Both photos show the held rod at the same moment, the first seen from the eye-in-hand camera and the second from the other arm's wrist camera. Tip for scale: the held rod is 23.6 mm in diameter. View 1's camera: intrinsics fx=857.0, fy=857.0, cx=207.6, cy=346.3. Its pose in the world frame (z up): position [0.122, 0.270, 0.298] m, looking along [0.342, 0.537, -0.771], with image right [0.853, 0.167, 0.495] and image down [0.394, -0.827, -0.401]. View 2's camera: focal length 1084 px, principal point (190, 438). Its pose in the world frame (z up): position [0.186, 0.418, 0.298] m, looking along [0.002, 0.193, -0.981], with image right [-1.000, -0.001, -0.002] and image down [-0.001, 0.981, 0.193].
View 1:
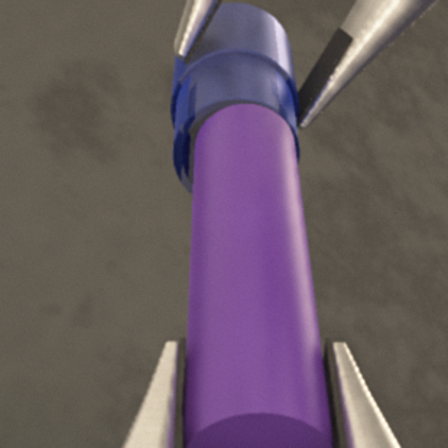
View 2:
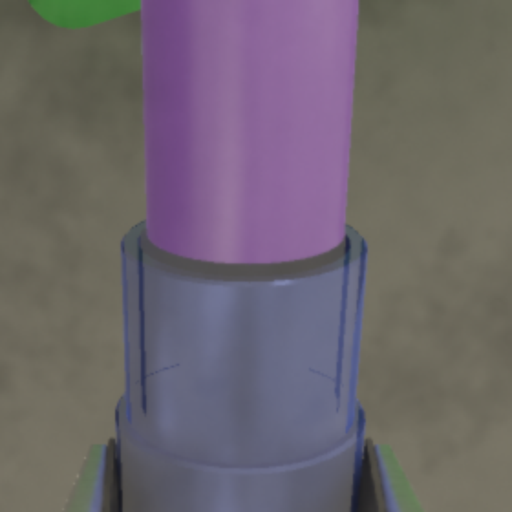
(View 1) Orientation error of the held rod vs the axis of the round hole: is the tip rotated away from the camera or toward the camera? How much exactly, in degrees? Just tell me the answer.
Toward, 0.8°
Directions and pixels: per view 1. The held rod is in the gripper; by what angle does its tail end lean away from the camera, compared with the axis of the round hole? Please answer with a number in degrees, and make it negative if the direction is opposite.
0.8
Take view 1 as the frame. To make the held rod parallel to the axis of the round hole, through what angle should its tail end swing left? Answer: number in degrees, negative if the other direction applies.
0.0
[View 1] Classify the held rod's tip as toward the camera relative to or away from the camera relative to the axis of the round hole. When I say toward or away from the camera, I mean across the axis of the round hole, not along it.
Toward
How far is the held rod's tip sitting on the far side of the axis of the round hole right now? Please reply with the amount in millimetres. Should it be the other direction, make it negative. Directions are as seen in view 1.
-3
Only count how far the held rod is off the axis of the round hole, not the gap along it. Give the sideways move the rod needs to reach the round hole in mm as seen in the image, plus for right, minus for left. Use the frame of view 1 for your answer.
-2 mm
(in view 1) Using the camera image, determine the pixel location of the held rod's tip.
(244, 150)
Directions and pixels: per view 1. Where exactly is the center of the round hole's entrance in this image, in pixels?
(236, 157)
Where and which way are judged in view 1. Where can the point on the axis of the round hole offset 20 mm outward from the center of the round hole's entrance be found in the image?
(237, 202)
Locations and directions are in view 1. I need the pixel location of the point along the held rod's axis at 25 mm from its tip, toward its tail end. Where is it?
(247, 209)
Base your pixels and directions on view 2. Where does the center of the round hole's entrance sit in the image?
(243, 239)
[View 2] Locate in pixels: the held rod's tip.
(245, 231)
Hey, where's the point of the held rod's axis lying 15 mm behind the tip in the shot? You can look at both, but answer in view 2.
(247, 103)
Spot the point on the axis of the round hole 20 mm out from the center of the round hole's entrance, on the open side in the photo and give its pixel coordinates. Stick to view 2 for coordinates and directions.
(247, 72)
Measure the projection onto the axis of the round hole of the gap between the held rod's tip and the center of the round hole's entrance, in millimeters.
2 mm
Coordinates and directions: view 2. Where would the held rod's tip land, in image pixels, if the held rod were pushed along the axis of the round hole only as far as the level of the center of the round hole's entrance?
(244, 249)
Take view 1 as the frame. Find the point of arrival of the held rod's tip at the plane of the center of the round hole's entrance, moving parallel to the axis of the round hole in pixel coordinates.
(244, 145)
